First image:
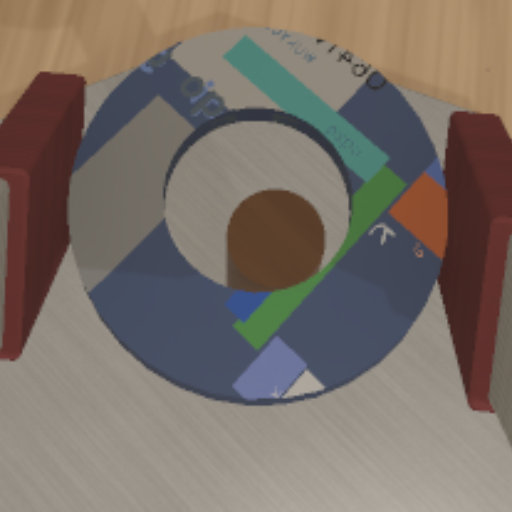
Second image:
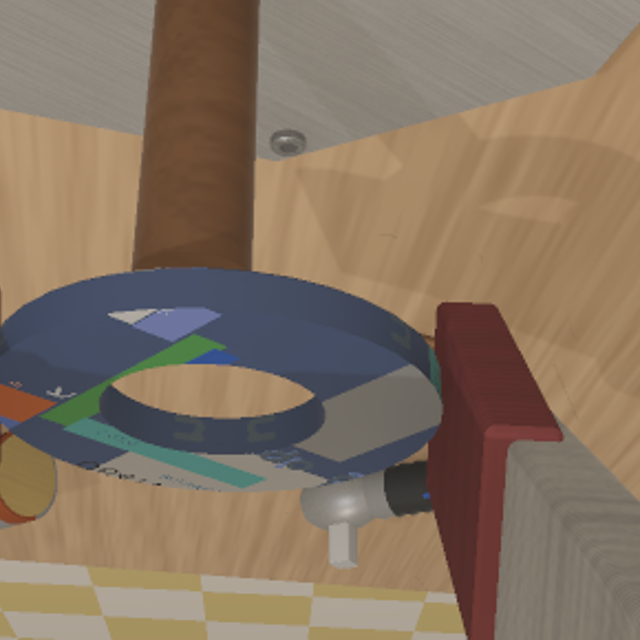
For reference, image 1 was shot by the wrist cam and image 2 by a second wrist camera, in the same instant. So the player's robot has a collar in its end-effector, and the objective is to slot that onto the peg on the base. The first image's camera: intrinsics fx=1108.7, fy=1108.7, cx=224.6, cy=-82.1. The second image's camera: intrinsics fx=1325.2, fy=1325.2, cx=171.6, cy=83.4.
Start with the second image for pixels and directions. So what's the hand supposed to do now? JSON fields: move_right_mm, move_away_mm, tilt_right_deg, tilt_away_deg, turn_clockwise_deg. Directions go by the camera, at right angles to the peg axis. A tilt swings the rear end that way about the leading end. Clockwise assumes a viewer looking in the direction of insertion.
{"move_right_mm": -3.3, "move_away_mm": -0.1, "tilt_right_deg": 0, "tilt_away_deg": 0, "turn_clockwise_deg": 0}
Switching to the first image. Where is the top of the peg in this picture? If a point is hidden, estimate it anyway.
(276, 237)
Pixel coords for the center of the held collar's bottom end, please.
(256, 207)
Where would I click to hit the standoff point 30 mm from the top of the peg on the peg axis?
(285, 164)
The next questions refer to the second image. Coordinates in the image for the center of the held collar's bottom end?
(213, 374)
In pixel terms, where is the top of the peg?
(191, 281)
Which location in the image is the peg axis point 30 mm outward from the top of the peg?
(176, 524)
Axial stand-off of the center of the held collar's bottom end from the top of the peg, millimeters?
12.0 mm
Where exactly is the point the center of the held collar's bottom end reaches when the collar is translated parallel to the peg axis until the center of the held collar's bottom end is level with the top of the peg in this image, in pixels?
(217, 283)
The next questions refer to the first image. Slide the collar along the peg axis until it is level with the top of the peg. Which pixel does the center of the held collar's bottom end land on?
(254, 233)
